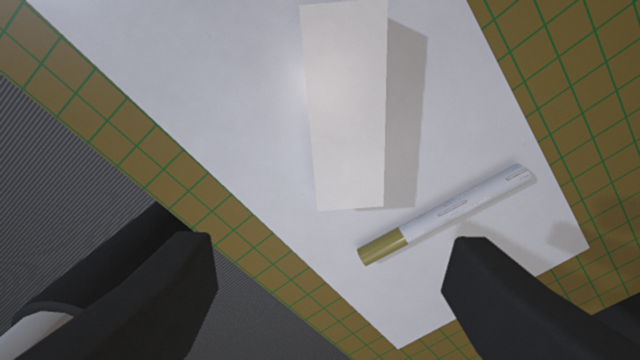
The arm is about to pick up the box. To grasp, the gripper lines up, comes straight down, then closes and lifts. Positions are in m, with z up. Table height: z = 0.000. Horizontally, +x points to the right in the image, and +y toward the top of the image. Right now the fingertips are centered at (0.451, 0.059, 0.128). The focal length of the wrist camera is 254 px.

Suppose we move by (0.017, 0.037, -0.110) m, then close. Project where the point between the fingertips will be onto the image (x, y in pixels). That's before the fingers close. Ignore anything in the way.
(348, 96)

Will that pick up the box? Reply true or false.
true
